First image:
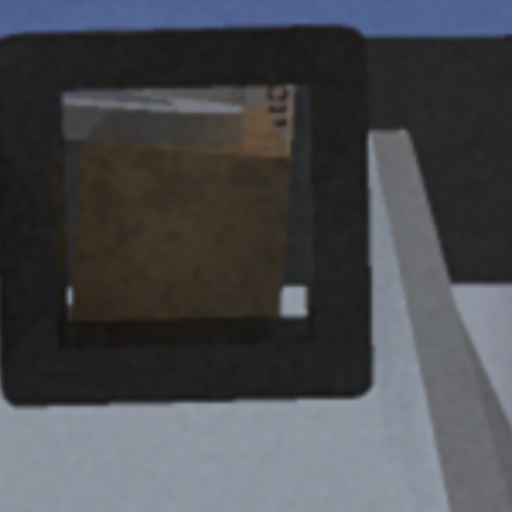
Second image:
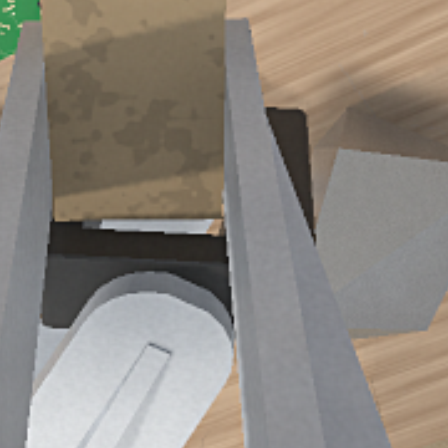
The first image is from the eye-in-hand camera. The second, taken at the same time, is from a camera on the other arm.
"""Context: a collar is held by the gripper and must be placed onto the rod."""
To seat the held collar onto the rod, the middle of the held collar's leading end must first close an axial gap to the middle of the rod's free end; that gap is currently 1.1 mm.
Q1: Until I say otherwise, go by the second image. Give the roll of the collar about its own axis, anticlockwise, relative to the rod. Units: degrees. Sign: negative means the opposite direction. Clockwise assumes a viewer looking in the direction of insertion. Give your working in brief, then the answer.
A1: Across its leading end, its midline runs from (56, 168) to (311, 180)
Matched to the rod, that would run from (55, 175) to (310, 172)
So it's rolled about 5° anticlockwise
Answer: +5
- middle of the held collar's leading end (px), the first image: (184, 199)
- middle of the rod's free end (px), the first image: (179, 255)
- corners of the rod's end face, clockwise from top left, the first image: (81, 144), (291, 158), (277, 366), (67, 353)
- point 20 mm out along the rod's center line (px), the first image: (175, 295)
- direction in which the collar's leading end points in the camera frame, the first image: [-0.01, -0.03, 1.00]
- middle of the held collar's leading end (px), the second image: (182, 174)
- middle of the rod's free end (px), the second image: (139, 168)
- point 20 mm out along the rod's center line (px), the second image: (142, 282)
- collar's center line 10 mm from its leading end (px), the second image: (183, 232)
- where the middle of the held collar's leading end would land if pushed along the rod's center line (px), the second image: (182, 167)
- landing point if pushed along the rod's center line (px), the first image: (185, 198)
